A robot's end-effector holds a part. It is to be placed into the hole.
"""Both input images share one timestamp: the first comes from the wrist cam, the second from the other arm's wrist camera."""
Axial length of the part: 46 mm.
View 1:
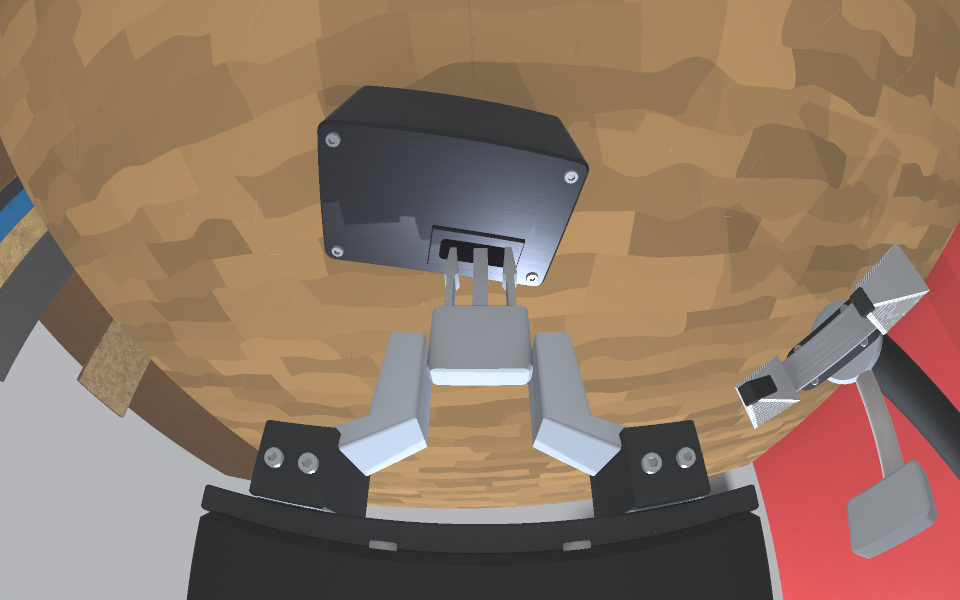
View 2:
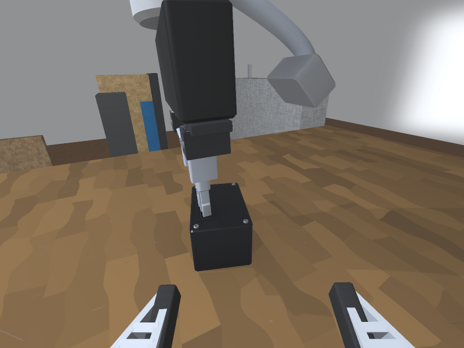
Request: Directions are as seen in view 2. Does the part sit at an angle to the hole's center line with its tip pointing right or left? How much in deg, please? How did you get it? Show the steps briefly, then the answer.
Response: Tip at (204, 210)
20 mm back along its center line: (202, 190)
If it were straight, that would be at (203, 190)
The difference has a component of 0.9 px left
At about 1.17 px/mm, that's 0.9 / 1.17 = 0.8 mm
Its tail end leans asin(0.8 / 20) = 2° that way, so its tip points right
So: Right, 2°
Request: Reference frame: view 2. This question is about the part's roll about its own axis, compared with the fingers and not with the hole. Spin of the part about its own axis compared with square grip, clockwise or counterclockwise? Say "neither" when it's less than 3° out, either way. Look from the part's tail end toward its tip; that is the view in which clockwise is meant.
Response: neither
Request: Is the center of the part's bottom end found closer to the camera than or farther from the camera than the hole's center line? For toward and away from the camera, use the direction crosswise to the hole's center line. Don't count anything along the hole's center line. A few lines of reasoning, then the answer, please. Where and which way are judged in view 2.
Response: View 2: tip at (204, 210), hole at (204, 209)
View 1: tip at (480, 255), hole at (474, 253)
Let g be the gap along the axis, d the offset away from view 2's camera, and s the offset to the right in view 2
s ≈ -0.2 mm
In view 2 it looks -0.7 mm out along the axis: 0.84 g + 0.55 d = -0.7
In view 1 it looks 1.9 mm across the axis (right is positive): -0.99 d + 0.16 s = 1.9
Solving: g = 0.4 mm, d = -2.0 mm
So: Closer
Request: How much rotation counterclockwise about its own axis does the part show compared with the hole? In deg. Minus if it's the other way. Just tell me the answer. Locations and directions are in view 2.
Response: 12
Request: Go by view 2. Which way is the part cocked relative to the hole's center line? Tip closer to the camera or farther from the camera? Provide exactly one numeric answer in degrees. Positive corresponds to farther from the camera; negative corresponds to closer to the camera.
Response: 0
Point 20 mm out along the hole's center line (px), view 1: (474, 296)
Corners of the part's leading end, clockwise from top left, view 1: (449, 247), (511, 246), (510, 263), (451, 263)
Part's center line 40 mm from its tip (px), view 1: (480, 358)
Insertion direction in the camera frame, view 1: [-0.01, -0.72, 0.70]
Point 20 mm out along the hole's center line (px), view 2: (203, 189)
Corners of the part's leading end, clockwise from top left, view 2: (198, 205), (206, 203), (211, 215), (203, 217)
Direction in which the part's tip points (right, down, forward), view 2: [0.06, 0.91, 0.42]
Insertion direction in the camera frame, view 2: [0.02, 0.91, 0.42]
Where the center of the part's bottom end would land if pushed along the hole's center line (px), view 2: (204, 210)
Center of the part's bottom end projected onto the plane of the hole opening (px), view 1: (480, 254)
